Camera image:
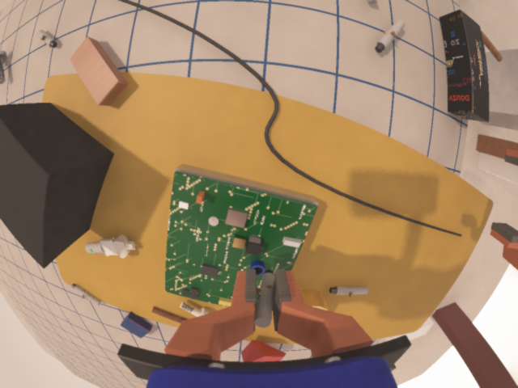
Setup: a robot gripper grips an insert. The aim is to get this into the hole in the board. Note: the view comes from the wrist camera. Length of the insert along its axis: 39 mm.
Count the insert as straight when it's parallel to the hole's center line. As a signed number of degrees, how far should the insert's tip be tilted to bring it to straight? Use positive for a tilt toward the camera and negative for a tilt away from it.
+6°

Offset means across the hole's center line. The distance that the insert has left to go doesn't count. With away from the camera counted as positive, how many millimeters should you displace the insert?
4 mm

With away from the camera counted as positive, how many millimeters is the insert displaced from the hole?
-4 mm

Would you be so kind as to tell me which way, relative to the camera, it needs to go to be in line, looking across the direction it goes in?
Away from the camera

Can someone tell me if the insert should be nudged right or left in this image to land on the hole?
It should be nudged left.

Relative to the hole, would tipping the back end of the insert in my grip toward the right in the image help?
Yes
